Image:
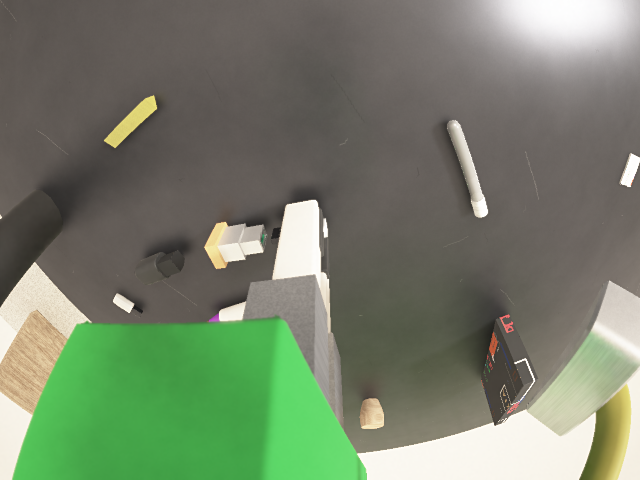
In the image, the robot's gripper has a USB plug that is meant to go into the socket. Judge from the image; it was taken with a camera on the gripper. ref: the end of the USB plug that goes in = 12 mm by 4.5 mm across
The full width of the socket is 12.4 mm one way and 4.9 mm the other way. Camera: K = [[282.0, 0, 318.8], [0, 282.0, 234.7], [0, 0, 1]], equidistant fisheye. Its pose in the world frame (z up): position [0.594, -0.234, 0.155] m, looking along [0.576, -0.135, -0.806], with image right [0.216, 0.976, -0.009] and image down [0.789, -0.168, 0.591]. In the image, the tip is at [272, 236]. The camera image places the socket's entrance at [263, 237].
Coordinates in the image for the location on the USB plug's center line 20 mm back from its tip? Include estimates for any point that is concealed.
[303, 231]

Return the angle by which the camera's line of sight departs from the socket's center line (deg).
72

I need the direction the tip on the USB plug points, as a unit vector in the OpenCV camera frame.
[-0.98, 0.16, 0.13]

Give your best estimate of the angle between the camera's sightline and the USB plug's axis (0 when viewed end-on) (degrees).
73

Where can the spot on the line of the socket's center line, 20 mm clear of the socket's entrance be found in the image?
[293, 233]

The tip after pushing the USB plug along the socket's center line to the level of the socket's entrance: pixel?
[263, 237]

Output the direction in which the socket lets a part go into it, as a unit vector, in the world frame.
[-0.02, -1.00, 0.00]

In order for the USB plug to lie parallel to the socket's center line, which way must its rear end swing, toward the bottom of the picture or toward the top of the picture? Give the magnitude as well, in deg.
0°

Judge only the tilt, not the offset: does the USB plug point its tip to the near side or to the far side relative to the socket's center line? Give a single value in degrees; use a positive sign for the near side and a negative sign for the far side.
0

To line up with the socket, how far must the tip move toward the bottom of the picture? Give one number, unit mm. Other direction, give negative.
0.0

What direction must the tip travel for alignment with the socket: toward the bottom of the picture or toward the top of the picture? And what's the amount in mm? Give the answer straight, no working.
0.0 mm

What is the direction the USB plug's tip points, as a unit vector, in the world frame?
[-0.01, -1.00, 0.00]

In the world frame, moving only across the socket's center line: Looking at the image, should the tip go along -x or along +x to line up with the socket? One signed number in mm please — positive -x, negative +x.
0.0

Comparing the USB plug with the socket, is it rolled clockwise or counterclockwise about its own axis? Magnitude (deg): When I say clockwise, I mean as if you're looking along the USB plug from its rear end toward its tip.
0°
